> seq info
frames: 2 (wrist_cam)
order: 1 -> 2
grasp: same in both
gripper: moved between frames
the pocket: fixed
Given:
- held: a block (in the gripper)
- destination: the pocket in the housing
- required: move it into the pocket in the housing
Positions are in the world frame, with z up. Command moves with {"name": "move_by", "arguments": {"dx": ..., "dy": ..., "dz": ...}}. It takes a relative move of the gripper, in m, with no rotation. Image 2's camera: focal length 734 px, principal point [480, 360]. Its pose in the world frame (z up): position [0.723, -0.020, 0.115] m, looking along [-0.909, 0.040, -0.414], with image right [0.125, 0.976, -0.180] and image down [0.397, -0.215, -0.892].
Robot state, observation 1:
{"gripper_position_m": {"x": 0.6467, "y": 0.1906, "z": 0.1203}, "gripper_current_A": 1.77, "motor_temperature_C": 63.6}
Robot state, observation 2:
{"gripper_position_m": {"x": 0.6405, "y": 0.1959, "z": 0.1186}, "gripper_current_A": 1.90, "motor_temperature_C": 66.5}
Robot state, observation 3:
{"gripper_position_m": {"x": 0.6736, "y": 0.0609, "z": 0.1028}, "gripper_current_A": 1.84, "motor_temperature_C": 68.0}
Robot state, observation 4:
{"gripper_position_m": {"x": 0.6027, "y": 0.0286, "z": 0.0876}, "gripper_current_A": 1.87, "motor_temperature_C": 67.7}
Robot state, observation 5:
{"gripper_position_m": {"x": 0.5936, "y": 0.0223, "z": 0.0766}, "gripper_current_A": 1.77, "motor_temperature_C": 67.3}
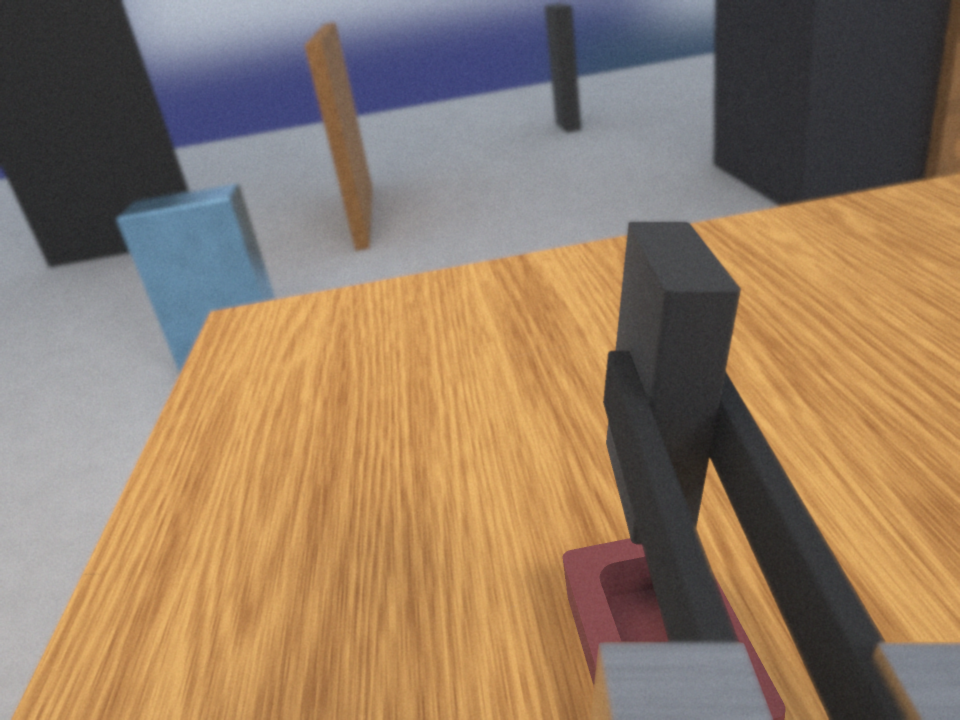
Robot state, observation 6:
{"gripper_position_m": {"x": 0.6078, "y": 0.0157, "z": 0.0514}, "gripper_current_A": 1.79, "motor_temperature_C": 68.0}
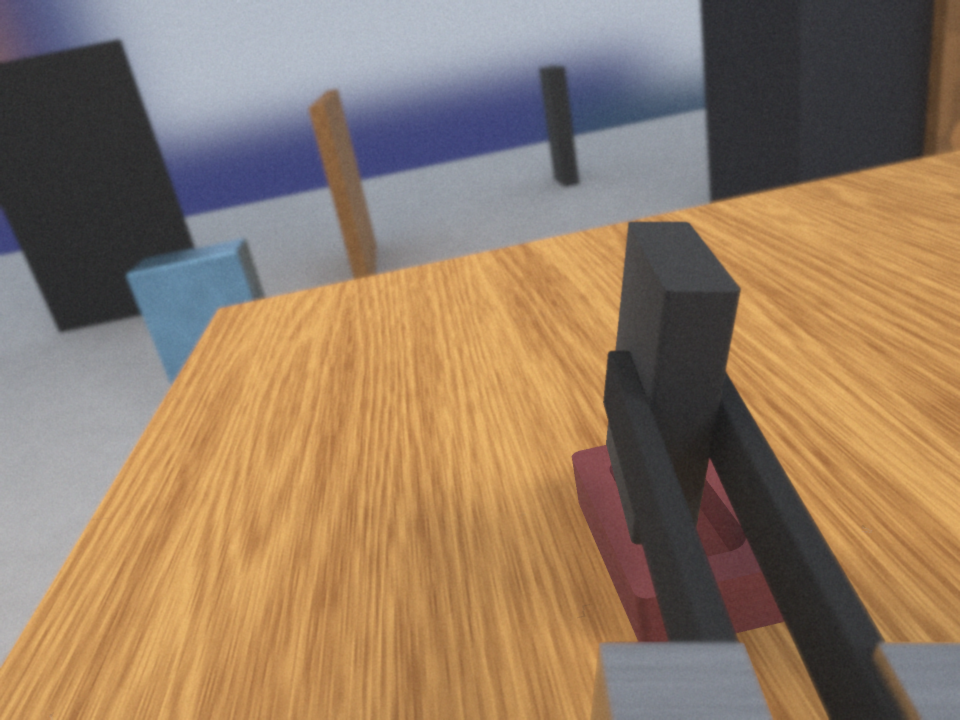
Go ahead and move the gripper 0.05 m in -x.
{"name": "move_by", "arguments": {"dx": -0.0500, "dy": 0.0000, "dz": 0.0000}}

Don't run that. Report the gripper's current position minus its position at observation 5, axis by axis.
{"x": 0.0142, "y": -0.0066, "z": -0.0252}
